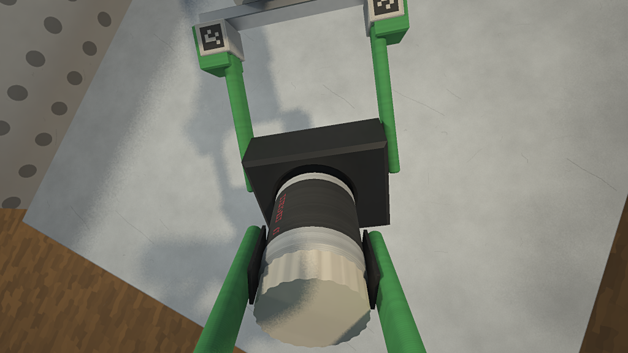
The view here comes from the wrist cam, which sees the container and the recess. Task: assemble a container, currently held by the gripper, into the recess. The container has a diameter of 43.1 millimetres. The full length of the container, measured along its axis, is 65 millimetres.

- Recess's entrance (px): (314, 199)
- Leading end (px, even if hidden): (315, 204)
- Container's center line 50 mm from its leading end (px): (312, 281)
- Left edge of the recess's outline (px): (275, 198)
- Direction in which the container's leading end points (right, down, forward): [0.02, -0.52, 0.85]
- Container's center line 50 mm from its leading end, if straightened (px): (312, 288)
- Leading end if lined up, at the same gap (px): (314, 204)
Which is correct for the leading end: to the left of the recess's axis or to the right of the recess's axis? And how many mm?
Right, 0.2 mm
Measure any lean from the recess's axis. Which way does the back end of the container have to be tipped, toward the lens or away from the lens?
Away from the lens
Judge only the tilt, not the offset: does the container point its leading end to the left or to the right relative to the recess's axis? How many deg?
0°
